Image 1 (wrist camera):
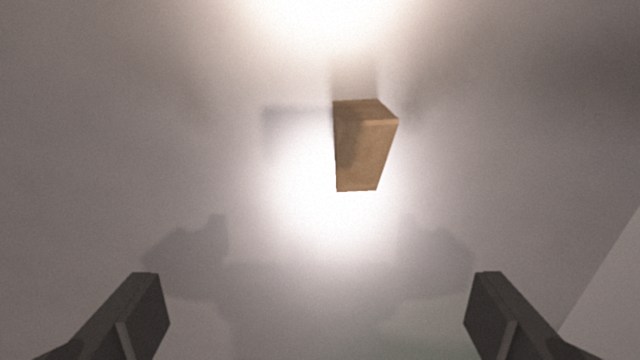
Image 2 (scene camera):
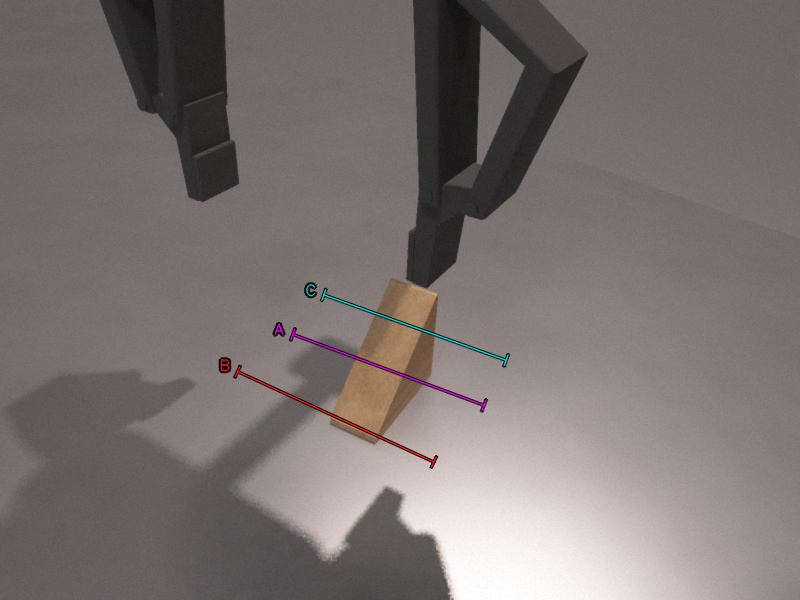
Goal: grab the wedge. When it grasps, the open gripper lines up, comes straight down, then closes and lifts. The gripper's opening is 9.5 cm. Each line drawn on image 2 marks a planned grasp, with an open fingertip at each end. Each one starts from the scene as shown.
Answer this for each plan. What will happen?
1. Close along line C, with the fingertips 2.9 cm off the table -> It's held firmly, and lifts cleanly.
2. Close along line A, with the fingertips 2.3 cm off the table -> It's held firmly, and lifts cleanly.
